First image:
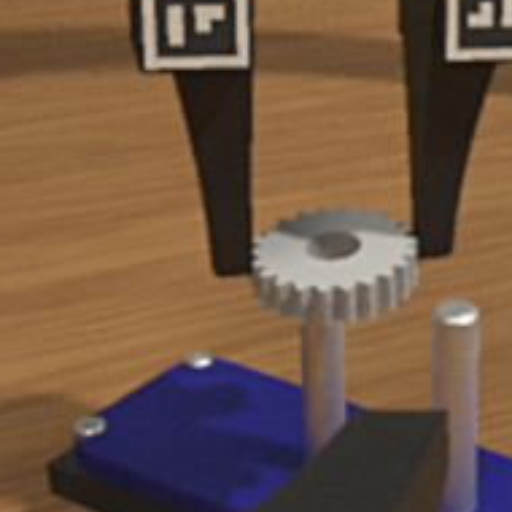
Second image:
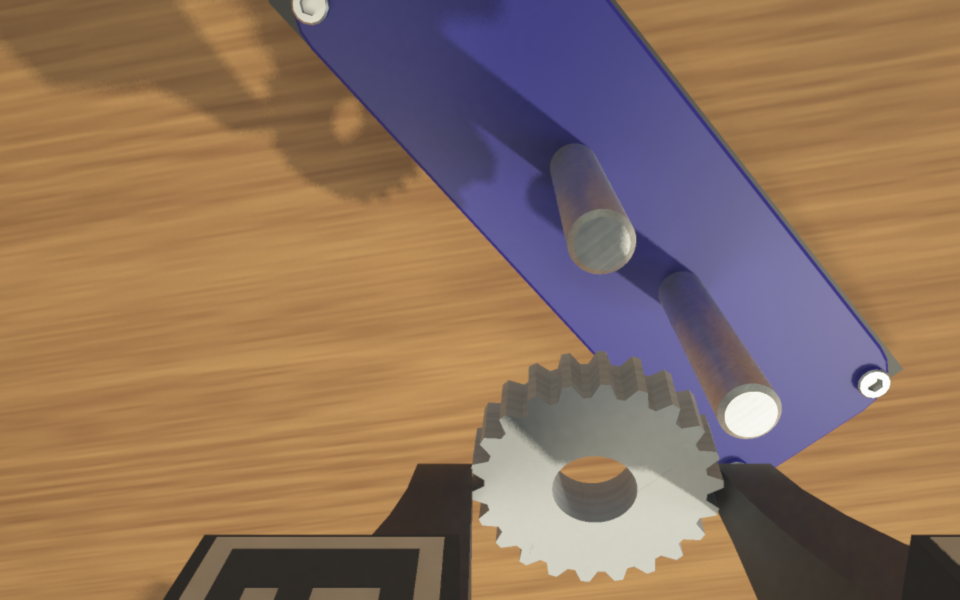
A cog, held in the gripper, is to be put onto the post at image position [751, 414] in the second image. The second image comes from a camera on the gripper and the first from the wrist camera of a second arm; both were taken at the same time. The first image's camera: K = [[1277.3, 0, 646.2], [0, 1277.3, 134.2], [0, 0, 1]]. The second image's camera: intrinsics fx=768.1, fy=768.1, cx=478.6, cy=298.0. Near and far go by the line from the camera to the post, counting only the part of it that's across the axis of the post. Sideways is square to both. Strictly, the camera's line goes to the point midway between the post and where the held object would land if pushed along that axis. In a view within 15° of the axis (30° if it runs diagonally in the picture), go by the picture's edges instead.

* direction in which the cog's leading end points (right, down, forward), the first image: [-0.06, 0.89, 0.45]
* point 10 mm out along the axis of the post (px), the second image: (774, 455)
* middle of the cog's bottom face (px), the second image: (591, 451)
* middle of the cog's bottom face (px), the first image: (335, 279)
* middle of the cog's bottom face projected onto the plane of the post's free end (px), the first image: (337, 326)
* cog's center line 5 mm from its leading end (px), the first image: (334, 256)
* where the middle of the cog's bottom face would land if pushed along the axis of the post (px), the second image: (584, 412)
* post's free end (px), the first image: (455, 308)
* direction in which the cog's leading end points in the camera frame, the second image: [0.08, -0.45, 0.89]
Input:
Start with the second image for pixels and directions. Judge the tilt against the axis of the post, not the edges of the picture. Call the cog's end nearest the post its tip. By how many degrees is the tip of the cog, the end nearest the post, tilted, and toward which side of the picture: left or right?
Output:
4° to the right
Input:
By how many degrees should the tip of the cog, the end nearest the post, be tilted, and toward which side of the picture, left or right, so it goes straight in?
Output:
4° to the left
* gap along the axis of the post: 9.8 mm
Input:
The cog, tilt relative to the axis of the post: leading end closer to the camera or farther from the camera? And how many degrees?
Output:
4 degrees closer
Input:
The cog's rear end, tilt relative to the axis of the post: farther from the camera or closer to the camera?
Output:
farther
